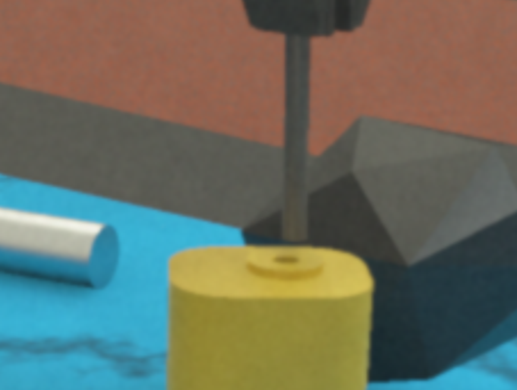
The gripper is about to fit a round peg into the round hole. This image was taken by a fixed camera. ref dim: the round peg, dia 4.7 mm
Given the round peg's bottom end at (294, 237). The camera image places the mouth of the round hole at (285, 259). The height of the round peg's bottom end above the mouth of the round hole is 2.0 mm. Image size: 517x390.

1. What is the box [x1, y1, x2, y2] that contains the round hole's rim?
[271, 255, 299, 263]
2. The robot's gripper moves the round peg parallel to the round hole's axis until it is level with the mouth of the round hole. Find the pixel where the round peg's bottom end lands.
(294, 248)
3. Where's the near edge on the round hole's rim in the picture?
(285, 263)
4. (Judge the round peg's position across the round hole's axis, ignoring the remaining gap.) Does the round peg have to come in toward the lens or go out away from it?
in
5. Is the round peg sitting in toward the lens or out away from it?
out
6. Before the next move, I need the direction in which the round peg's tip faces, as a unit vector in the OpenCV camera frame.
[-0.03, 0.93, 0.36]
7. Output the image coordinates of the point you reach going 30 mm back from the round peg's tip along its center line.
(297, 82)
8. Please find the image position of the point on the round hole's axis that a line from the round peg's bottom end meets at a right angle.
(285, 248)
